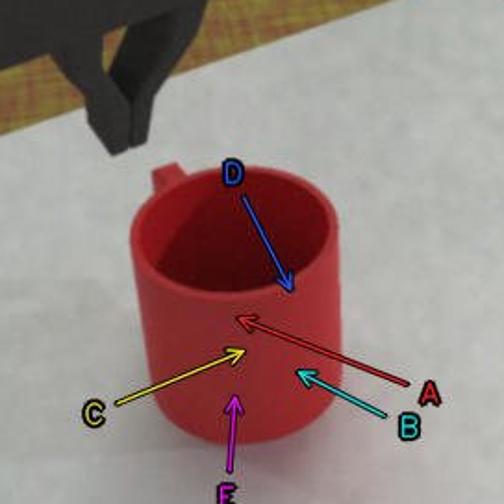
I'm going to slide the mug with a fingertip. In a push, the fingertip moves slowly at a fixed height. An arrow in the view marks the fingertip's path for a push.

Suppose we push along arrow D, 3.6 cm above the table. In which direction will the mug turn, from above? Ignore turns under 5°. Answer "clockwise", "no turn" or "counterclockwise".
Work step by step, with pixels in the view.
The push goes from (243, 196) to (290, 289).
In the view, it goes mostly down.
The center of mass is at (235, 306). Projected to the push's height, it's at (234, 301).
The push's line passes right of the center of mass.
Pushing down, right of the center of mass, turns it clockwise.
Answer: clockwise
